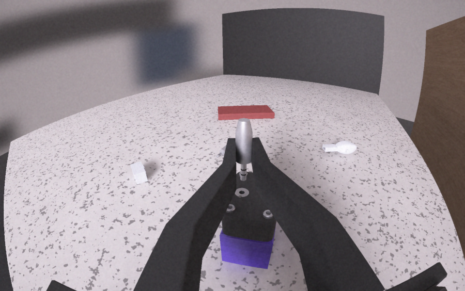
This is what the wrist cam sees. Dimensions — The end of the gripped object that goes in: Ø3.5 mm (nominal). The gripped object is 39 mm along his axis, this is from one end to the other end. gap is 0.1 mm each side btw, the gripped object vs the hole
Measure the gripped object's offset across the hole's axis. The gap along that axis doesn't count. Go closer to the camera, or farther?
Farther.

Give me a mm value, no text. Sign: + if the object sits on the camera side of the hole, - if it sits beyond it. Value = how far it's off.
3.7
